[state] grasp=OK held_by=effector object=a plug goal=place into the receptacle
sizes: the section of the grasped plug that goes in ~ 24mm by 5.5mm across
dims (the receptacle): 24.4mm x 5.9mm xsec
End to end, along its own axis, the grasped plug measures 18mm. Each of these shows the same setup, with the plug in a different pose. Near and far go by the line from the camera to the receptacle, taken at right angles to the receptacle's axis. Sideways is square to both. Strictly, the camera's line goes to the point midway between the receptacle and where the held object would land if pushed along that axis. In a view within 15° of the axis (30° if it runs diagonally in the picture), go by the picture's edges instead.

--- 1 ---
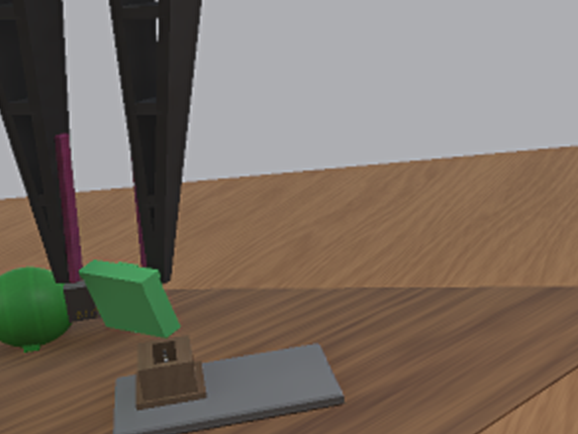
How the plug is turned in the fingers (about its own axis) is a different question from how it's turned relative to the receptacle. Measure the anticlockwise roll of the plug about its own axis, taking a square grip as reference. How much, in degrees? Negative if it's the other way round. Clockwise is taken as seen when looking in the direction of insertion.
-25

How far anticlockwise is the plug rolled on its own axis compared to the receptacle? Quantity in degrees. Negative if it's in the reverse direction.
38

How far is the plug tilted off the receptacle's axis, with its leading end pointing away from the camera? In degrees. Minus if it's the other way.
15

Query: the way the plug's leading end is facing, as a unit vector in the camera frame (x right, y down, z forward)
[0.21, 0.82, 0.52]

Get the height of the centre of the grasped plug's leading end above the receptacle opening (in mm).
6.5 mm

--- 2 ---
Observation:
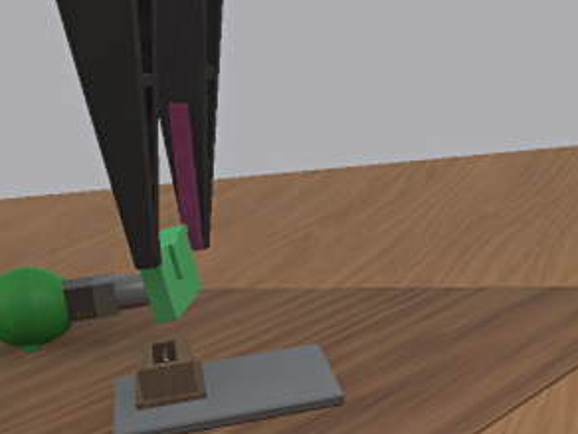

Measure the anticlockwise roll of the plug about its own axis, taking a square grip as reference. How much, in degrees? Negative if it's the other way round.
4

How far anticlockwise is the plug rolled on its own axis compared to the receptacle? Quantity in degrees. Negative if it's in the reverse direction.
-19

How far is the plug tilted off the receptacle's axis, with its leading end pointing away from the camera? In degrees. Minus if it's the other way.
5

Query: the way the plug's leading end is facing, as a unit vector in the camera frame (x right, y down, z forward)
[0.18, 0.92, 0.35]

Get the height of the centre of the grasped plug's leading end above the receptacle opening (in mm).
12.2 mm

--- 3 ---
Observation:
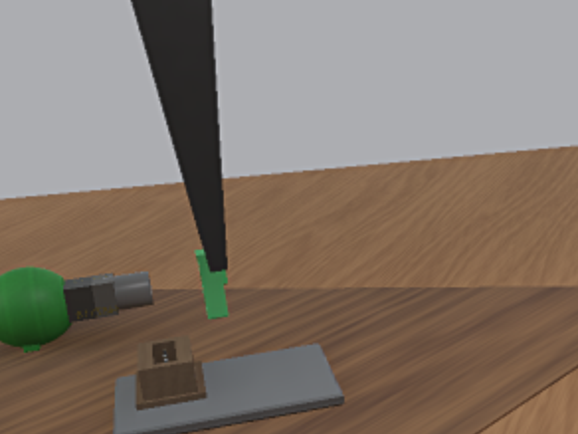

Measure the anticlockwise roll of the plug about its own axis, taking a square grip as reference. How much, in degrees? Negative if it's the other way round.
0

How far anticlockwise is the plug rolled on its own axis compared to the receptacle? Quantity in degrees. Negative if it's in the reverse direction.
0

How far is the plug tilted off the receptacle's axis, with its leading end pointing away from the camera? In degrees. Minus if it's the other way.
-6

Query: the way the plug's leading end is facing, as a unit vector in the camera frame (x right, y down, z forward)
[0.14, 0.98, 0.13]

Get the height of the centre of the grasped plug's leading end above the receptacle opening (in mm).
2.2 mm

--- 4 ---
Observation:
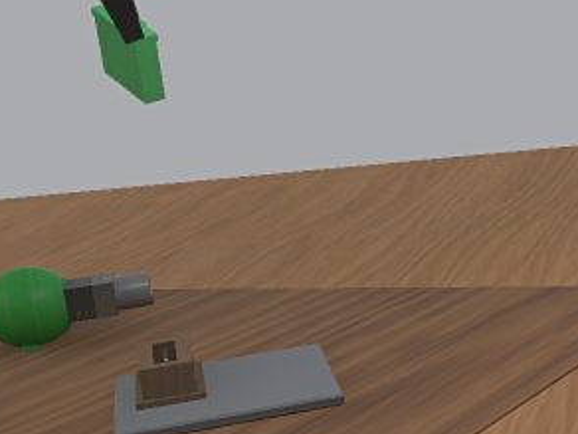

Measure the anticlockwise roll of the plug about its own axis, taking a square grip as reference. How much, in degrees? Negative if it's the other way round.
22

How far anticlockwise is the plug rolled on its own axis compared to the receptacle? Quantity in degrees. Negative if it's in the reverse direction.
22

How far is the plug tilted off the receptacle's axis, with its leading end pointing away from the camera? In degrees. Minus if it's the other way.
20

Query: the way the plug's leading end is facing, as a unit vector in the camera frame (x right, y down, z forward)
[-0.02, 0.84, 0.54]

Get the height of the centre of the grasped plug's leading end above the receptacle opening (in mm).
70.0 mm

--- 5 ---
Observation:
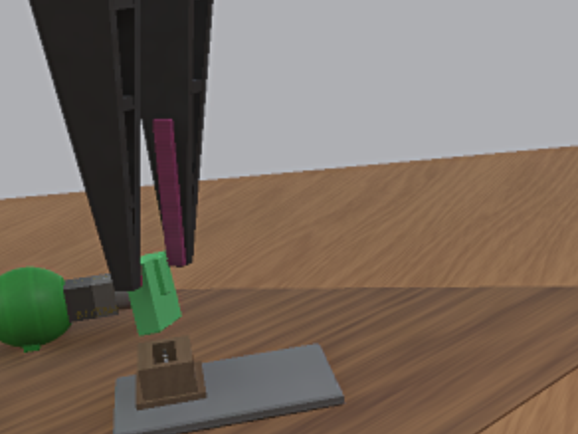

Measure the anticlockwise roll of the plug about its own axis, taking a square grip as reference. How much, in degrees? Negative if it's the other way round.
13

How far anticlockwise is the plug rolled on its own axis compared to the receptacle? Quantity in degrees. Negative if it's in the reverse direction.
-13

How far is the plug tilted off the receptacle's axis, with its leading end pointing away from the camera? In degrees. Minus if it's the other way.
-5

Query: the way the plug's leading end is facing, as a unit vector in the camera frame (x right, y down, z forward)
[0.18, 0.97, 0.17]

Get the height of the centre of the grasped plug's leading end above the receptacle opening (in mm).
8.9 mm

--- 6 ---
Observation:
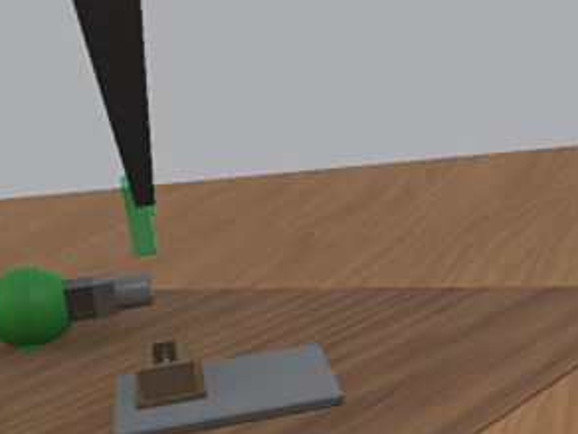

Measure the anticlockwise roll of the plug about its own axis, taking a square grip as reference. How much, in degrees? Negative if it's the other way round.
0

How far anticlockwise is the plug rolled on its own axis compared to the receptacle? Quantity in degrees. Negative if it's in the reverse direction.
0

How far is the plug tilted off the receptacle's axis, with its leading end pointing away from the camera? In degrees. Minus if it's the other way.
0

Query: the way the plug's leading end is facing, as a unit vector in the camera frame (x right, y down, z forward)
[0.10, 0.97, 0.24]

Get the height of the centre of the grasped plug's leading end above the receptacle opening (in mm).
28.4 mm

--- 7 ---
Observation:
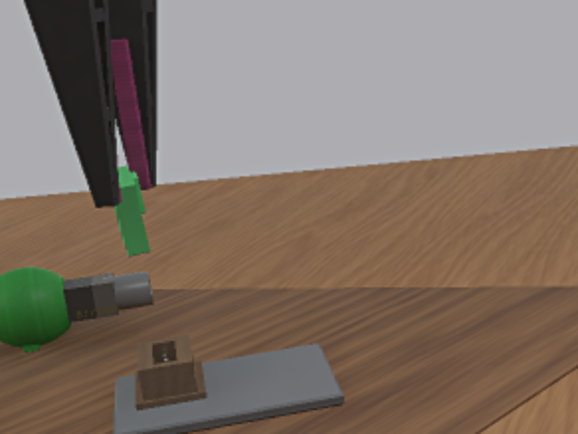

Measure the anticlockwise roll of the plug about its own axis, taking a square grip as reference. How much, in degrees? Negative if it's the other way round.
24

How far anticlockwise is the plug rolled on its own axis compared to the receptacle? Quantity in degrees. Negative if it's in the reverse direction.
4

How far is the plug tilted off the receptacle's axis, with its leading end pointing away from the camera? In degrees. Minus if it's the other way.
5

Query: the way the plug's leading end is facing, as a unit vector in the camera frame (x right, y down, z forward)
[0.12, 0.94, 0.33]

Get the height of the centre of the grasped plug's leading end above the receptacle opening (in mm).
29.9 mm

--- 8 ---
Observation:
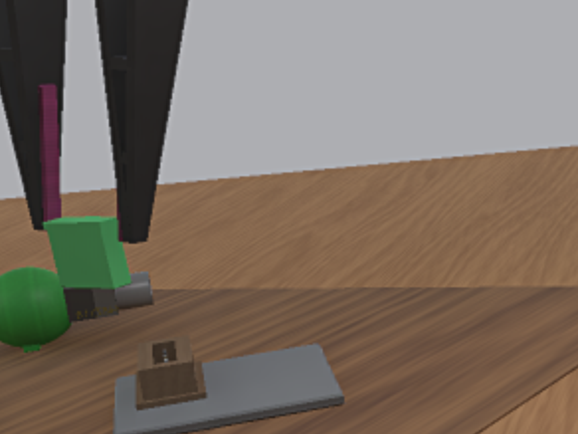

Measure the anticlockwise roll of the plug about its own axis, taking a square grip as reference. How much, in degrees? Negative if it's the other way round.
-7

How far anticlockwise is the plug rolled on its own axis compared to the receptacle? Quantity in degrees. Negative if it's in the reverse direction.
36

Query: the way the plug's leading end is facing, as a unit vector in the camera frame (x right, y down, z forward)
[0.15, 0.96, 0.24]

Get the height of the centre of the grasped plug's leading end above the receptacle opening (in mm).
18.5 mm
